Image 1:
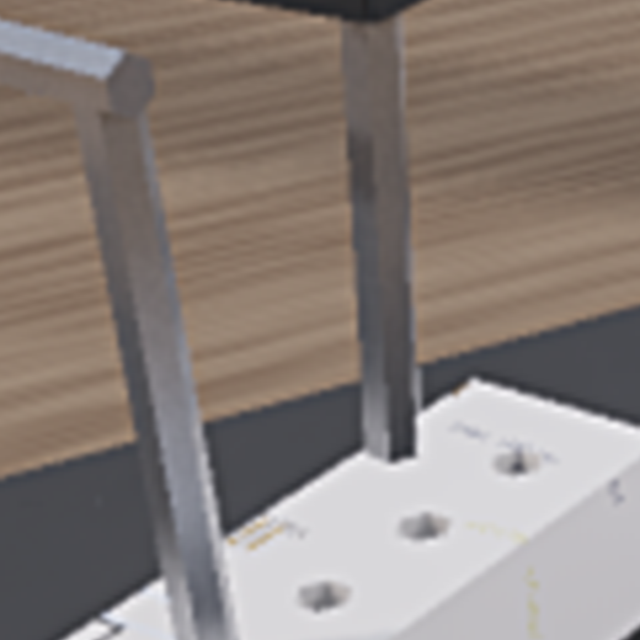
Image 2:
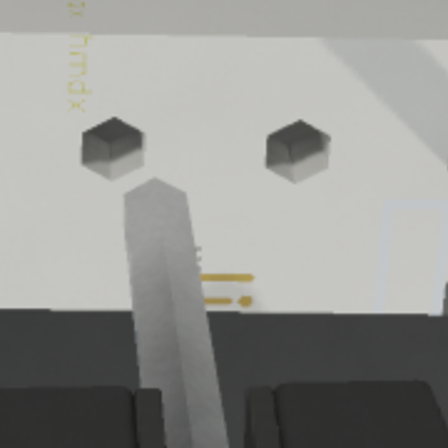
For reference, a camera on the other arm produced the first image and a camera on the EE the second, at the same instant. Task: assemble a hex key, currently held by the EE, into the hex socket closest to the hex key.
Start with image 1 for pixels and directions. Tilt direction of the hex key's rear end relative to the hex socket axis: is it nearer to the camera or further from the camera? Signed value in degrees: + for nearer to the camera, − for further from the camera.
3
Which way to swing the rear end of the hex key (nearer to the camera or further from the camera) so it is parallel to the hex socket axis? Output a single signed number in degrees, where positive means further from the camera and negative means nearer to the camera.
3
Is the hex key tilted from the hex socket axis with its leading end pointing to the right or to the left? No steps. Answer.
left
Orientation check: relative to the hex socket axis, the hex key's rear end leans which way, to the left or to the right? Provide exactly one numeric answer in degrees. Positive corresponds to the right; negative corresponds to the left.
4
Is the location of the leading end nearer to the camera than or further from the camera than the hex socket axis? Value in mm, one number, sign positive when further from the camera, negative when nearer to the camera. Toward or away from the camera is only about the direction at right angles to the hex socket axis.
-2
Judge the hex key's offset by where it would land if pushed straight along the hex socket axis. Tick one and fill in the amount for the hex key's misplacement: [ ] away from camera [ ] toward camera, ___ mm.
Toward camera, 2 mm
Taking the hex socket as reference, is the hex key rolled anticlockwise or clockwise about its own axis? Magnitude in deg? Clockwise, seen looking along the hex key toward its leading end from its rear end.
2 degrees anticlockwise
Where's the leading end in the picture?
(393, 451)
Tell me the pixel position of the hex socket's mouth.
(423, 526)
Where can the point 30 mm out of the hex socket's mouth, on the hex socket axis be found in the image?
(386, 233)
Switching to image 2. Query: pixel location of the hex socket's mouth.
(113, 149)
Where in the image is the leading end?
(154, 208)
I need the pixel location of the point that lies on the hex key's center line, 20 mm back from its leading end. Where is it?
(171, 327)
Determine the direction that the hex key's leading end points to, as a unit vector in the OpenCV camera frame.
[-0.02, -0.39, 0.92]
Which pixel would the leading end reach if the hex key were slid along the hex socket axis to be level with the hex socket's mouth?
(148, 149)
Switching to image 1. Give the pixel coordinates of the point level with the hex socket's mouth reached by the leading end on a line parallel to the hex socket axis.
(404, 539)
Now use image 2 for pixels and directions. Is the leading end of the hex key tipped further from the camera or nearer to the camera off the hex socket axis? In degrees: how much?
5 degrees further
